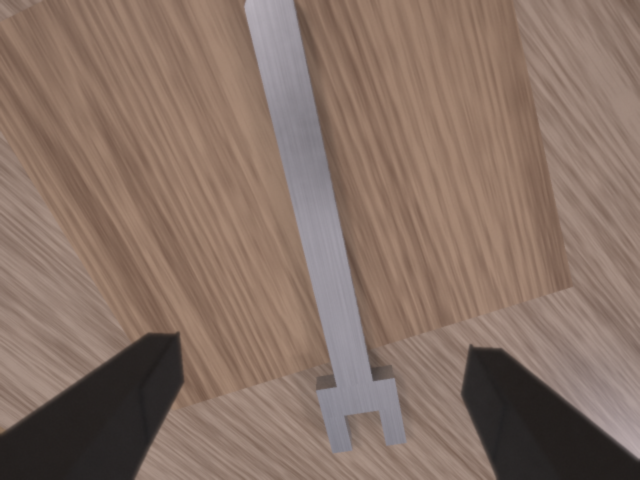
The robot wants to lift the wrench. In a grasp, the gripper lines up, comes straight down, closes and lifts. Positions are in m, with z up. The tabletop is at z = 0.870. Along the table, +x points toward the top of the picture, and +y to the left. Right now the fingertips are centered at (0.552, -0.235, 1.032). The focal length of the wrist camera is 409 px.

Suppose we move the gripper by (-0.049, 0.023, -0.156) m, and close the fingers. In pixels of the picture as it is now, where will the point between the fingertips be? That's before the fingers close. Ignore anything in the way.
(292, 277)

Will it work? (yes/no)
no
